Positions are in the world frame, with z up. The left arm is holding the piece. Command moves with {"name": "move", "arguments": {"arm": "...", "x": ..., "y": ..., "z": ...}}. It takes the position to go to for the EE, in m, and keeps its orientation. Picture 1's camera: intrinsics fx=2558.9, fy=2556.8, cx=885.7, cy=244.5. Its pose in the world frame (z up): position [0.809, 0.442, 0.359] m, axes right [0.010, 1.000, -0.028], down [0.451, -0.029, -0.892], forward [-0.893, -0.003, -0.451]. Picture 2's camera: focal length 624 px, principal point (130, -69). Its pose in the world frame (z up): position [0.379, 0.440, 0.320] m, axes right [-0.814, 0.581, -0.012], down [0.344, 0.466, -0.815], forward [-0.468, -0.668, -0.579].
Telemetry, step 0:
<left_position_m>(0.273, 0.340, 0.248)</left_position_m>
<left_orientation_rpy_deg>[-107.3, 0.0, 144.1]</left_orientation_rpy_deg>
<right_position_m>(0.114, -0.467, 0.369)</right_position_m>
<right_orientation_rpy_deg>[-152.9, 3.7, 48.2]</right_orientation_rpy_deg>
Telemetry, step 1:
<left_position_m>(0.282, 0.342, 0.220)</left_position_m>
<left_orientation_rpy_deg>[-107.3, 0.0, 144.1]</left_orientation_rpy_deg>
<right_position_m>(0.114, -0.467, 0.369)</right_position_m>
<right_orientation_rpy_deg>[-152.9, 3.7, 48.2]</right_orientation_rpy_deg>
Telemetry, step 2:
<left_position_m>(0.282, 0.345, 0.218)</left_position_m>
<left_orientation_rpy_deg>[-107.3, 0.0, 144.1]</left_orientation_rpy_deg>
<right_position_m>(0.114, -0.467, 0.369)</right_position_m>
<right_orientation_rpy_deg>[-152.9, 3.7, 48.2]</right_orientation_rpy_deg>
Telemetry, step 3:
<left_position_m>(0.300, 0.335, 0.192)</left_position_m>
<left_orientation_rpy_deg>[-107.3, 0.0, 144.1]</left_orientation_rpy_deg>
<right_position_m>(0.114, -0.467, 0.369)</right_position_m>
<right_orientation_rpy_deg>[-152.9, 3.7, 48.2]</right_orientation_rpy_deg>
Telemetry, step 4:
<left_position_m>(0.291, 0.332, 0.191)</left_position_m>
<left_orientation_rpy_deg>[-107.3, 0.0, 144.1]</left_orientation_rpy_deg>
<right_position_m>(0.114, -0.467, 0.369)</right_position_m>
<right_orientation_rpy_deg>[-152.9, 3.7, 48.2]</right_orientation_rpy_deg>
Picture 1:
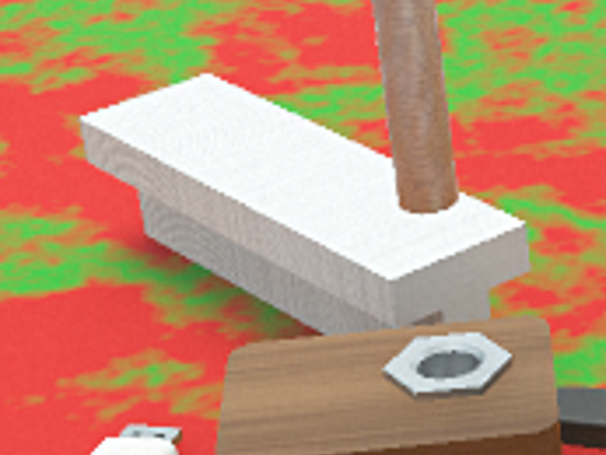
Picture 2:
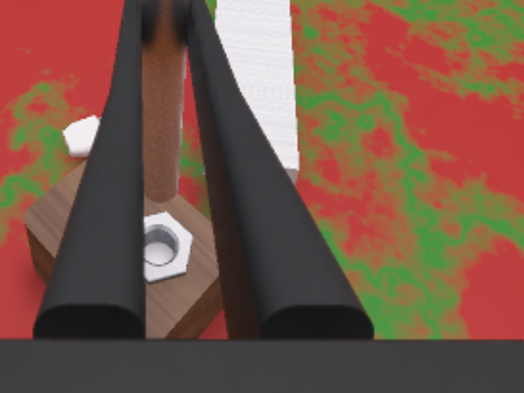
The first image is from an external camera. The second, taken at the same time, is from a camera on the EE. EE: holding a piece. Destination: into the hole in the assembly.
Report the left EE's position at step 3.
(0.300, 0.335, 0.192)
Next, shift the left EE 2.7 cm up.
{"name": "move", "arguments": {"arm": "left", "x": 0.291, "y": 0.332, "z": 0.218}}
